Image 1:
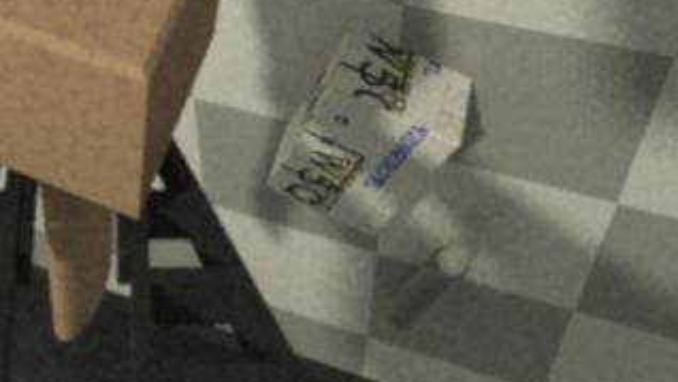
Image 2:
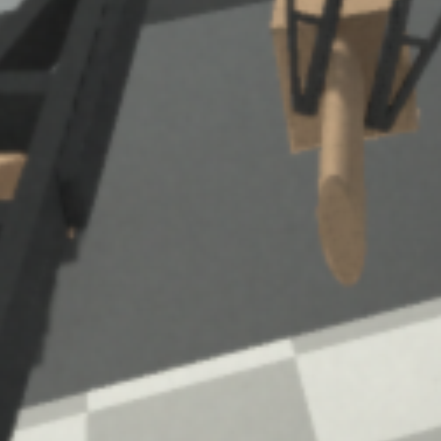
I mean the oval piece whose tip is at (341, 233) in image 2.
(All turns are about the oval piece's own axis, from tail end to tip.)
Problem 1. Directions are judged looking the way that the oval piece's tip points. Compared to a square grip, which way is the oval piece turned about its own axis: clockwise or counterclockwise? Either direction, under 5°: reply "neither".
Clockwise
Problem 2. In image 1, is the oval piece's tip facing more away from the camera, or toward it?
Away
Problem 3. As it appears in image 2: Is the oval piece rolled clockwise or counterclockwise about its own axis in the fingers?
Counterclockwise
